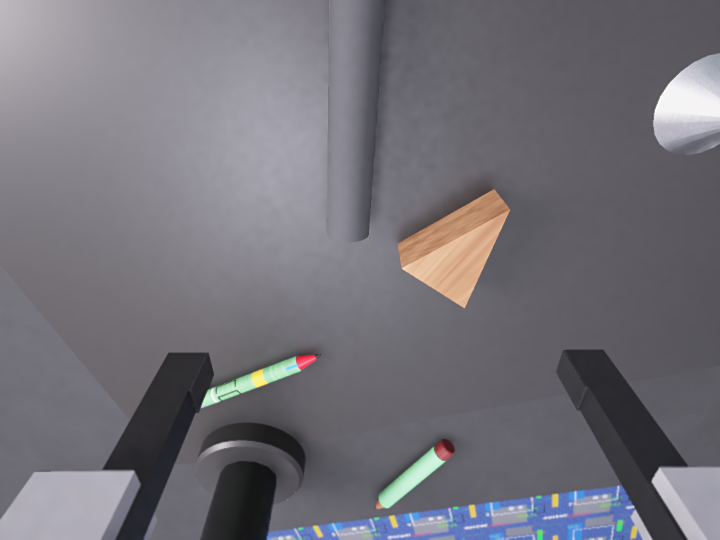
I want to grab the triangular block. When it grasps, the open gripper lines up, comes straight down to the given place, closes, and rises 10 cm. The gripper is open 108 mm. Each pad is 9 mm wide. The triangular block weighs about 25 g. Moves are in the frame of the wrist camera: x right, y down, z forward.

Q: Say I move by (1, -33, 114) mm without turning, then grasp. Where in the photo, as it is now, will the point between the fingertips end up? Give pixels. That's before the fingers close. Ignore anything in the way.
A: (375, 263)

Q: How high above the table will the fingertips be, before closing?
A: 18 mm

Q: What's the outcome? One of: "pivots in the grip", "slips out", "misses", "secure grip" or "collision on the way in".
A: collision on the way in

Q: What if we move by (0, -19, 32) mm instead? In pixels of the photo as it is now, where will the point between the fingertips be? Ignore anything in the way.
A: (380, 294)

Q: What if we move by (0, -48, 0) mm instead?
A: (385, 208)

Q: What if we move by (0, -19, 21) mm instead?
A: (381, 296)
